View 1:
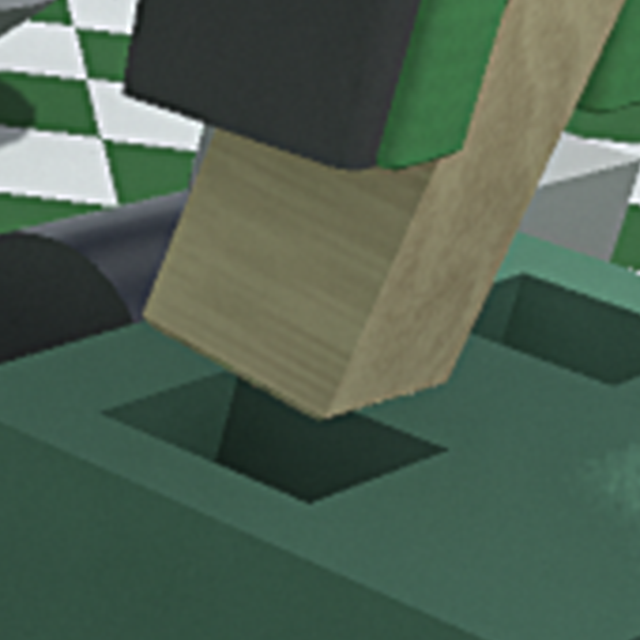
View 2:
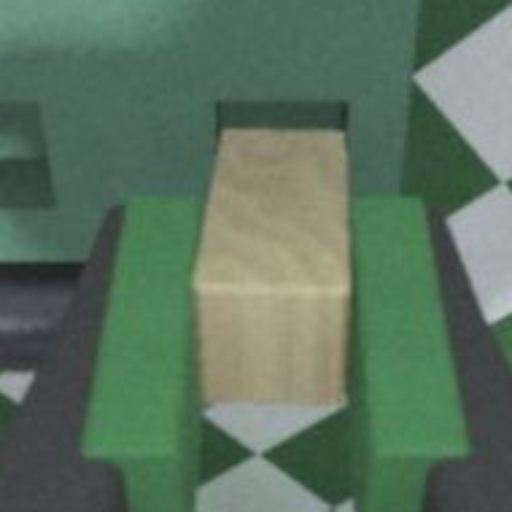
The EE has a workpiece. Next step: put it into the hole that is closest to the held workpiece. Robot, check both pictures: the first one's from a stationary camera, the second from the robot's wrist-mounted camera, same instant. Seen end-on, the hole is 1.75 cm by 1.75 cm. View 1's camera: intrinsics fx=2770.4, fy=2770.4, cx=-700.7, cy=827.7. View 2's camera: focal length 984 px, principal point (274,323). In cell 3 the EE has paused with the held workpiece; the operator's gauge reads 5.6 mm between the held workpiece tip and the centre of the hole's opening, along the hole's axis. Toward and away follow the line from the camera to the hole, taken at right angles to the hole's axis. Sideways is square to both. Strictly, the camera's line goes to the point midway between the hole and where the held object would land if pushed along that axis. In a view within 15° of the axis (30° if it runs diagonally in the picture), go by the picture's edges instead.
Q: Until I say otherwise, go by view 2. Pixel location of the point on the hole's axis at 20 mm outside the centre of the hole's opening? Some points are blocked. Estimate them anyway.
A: (282,250)
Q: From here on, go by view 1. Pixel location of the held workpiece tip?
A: (290,357)
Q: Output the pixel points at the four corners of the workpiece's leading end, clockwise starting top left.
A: (152,327), (265,299), (428,387), (318,420)
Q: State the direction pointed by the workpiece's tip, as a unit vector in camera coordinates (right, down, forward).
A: [-0.18, 0.80, 0.57]
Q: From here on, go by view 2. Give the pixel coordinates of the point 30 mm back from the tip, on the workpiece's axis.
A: (273,314)
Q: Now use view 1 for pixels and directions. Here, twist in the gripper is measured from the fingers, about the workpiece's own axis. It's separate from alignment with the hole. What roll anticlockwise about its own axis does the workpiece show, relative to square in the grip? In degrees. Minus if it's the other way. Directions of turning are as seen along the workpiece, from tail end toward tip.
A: 0
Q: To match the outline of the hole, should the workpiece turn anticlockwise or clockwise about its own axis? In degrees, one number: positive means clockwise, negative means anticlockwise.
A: 0
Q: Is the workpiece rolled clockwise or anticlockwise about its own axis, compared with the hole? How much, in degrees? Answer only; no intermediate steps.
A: 0°
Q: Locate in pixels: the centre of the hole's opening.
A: (273,431)
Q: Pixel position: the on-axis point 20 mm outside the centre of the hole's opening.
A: (349,156)
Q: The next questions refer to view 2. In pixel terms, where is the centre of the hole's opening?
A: (281,157)
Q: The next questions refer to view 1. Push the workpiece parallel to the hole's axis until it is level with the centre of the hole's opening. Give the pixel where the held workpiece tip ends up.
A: (270,431)
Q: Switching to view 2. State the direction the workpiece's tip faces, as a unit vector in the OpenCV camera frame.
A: [0.04, -0.59, 0.81]
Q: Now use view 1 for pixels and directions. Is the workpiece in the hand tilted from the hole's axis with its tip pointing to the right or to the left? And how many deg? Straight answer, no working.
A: left, 7°
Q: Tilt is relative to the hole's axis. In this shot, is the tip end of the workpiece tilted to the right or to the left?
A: It's tilted to the left.
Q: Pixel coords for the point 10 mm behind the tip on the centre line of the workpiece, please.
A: (347,225)
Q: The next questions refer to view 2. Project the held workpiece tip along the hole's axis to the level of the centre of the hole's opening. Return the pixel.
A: (283,158)
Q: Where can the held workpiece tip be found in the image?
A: (283,182)
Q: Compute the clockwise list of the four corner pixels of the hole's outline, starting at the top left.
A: (214,100), (349,100), (343,210), (219,210)
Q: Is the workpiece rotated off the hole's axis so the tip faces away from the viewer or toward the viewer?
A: away
